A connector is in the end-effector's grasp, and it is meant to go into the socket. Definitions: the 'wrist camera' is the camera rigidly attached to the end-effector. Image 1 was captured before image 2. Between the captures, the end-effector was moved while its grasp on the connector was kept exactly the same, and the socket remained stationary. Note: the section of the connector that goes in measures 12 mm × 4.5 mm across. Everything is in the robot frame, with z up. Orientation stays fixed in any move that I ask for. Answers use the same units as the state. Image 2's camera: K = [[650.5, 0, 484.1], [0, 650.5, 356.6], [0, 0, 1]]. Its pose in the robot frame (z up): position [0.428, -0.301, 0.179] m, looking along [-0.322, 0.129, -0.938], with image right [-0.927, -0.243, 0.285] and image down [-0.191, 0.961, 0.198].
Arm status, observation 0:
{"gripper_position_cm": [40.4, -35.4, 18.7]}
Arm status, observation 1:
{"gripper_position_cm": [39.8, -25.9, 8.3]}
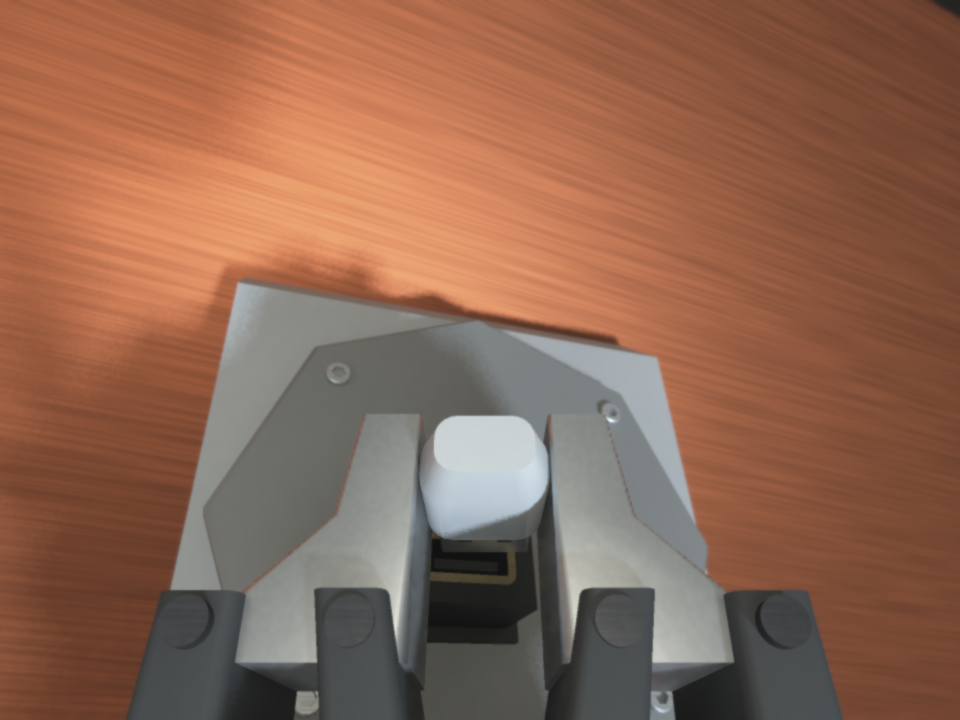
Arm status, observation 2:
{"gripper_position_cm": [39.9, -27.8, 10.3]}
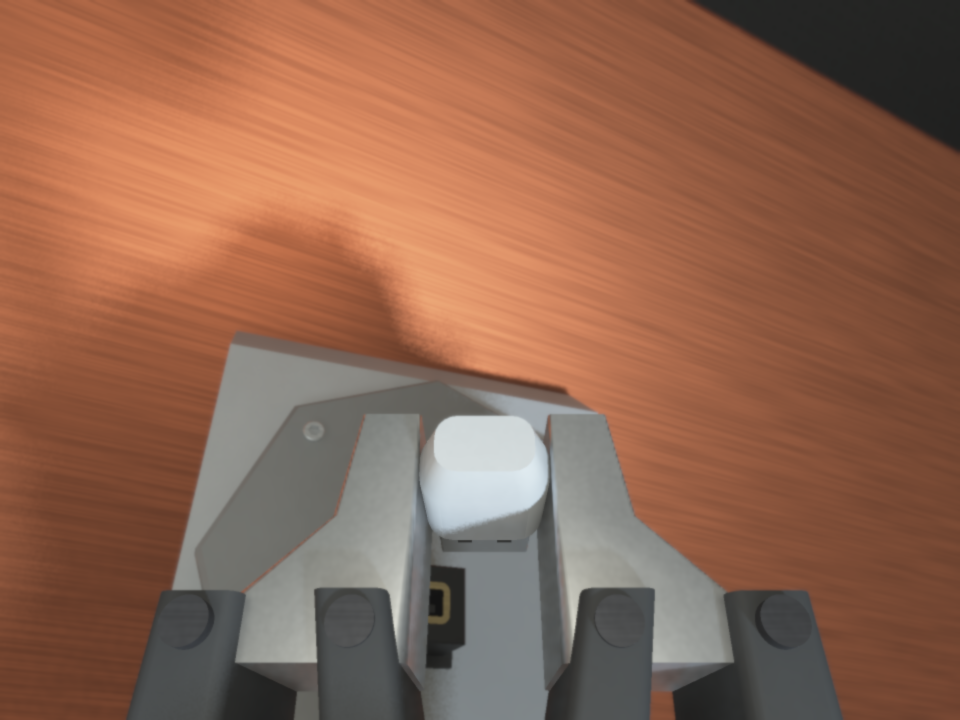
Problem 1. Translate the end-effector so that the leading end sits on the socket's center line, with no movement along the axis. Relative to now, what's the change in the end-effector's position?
[0.1, 0.1, 0.1]
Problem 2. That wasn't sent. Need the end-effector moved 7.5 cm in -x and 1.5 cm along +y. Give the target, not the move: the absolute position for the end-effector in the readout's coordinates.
[32.4, -26.3, 10.3]
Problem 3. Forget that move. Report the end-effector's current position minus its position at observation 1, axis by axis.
[0.1, -1.9, 2.0]
